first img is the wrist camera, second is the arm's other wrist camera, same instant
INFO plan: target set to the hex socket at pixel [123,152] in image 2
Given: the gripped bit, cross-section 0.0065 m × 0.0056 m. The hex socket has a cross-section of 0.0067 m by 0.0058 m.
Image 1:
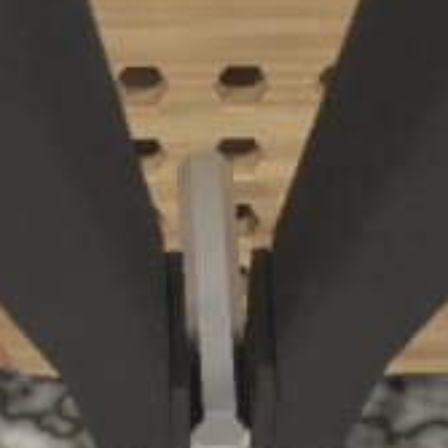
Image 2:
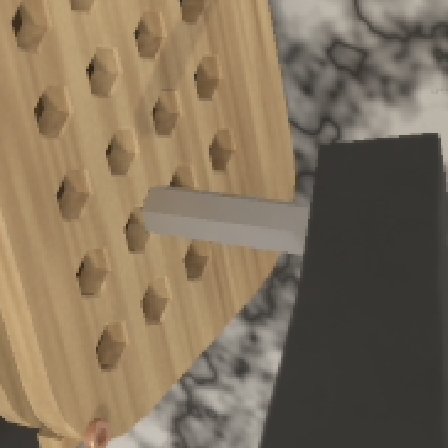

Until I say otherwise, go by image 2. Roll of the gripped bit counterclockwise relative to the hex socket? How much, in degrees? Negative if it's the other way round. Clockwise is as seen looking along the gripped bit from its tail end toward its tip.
2
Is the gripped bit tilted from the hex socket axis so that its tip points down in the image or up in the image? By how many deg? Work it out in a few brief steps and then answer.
Tip at [153, 208]
20 mm back along its center line: [296, 228]
If it were straight, that would be at [293, 232]
The difference has a component of 4.2 px up in the image
At about 8.5 px/mm, that's 4.2 / 8.5 = 0.5 mm
Its tail end leans asin(0.5 / 20) = 1° that way, so its tip points down in the image
Answer: Down, 1 deg
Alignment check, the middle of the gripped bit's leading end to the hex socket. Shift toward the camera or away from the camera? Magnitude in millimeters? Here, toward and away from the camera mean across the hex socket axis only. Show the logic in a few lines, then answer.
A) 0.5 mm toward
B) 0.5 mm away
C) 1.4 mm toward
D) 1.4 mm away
Image 2: tip at [153, 208], hex socket at [123, 152]
Image 1: tip at [204, 166], hex socket at [237, 158]
Let g be the gap along the axis, d the offset away from image 2's camera, and s the offset downward in image 2
s ≈ 6.3 mm
In image 2 it looks 4.7 mm out along the axis: 0.82 g + 0.57 d - 0.01 s = 4.7
In image 1 it looks -3.8 mm across the axis (right is positive): -0.67 d - 0.75 s = -3.8
Solving: g = 6.8 mm, d = -1.4 mm
Answer: D
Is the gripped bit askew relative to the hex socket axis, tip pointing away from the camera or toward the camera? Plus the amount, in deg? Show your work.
If it were straight, the gripped bit would be seen about 56° from end-on
It's seen about 58° from end-on
Its tail end leans 58 - 56 = 2° away from the camera, so its tip points toward the camera
Answer: Toward, 2 deg
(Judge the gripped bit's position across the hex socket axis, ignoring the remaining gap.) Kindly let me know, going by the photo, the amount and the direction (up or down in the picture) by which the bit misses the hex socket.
Down, 6.3 mm
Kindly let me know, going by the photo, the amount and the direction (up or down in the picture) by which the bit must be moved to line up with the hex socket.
Up, 6.3 mm
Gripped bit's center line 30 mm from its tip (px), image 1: [216, 369]
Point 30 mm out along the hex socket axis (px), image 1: [252, 344]
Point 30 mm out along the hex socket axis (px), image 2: [331, 183]
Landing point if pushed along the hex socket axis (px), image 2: [108, 200]
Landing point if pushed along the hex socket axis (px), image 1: [201, 127]
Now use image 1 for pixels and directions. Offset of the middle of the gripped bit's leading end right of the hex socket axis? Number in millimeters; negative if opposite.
-3.9
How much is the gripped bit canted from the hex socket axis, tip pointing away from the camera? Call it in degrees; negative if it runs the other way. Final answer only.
-2
